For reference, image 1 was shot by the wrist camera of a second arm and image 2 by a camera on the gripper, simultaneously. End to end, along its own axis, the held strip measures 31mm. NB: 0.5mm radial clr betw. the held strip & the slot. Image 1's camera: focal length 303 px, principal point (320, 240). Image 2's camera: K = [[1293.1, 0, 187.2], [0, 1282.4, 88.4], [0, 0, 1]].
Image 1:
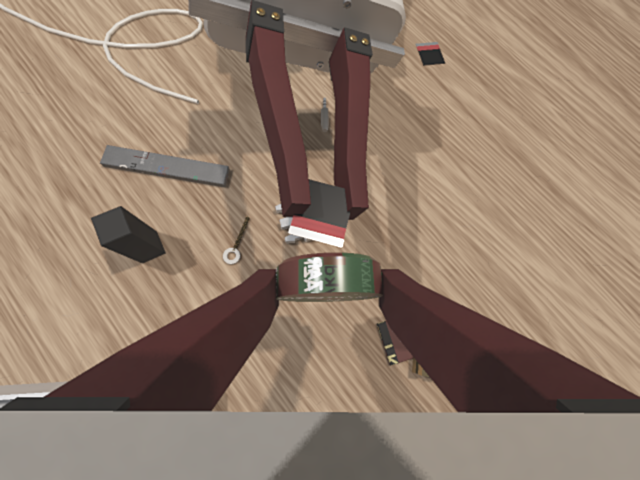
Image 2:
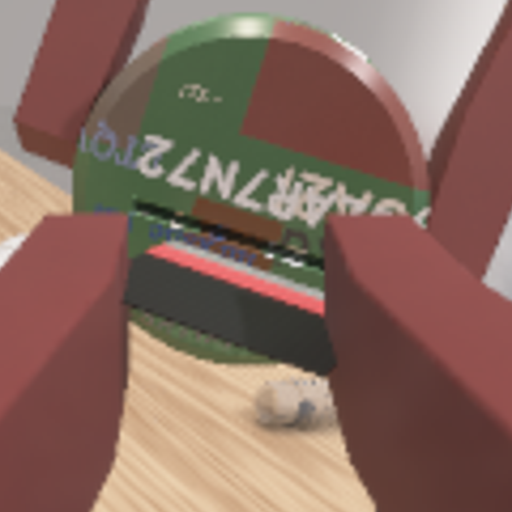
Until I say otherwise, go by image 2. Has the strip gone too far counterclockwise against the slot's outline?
Yes

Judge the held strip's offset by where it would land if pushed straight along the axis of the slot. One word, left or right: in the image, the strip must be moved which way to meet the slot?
left

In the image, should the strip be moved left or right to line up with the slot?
Left

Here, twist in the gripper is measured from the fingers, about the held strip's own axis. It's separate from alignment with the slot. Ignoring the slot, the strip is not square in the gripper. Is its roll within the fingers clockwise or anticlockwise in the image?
Clockwise

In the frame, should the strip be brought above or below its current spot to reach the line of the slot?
Above

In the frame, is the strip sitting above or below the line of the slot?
Below

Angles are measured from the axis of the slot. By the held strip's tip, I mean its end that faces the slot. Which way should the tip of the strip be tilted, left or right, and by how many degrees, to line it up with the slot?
Left, 15 degrees

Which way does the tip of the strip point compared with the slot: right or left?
Right

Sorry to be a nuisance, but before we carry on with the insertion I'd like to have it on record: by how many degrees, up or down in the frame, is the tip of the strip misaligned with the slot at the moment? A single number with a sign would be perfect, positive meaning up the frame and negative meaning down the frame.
-5°

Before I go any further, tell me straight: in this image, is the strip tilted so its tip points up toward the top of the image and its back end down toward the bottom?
No
